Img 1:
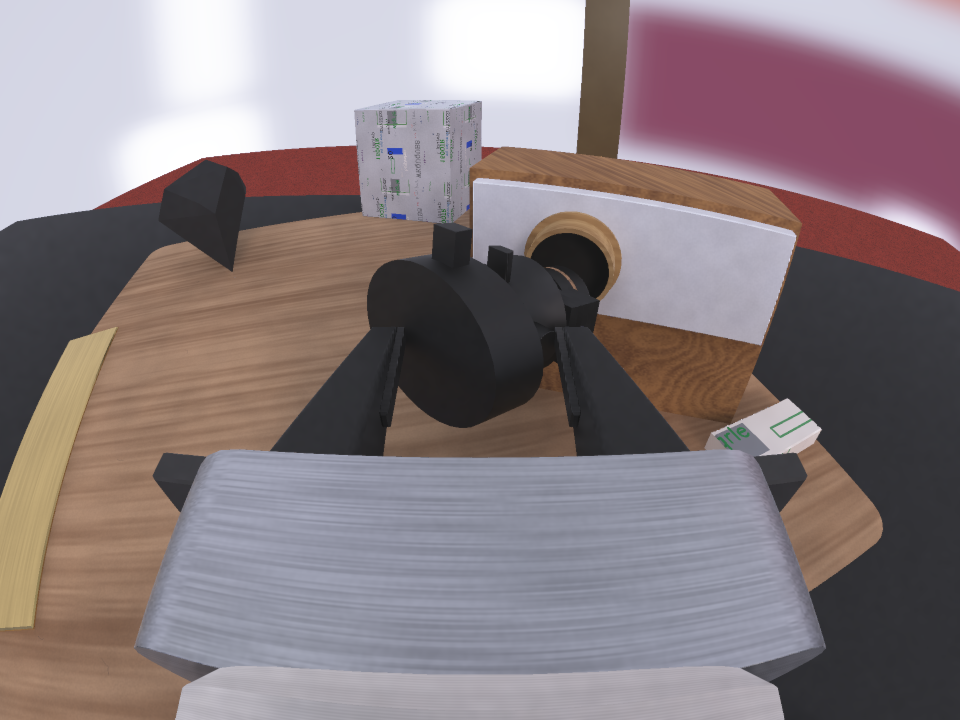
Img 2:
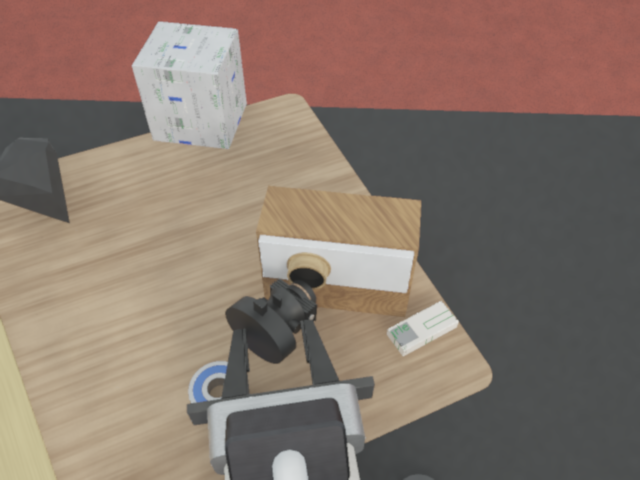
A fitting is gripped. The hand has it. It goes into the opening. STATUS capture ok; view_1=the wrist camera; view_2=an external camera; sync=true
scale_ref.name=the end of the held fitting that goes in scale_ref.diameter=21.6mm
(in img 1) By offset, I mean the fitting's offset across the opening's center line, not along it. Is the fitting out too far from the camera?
Yes

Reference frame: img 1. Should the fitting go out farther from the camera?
No

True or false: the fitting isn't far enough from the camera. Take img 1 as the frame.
False

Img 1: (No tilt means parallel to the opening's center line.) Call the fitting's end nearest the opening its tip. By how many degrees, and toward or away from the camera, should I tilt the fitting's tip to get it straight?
3 degrees, toward the camera.

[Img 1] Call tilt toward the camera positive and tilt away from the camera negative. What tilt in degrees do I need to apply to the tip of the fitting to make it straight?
+3°

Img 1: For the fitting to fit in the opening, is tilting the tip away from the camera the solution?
No

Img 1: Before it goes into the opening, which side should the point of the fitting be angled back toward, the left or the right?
It should be angled back toward the left.
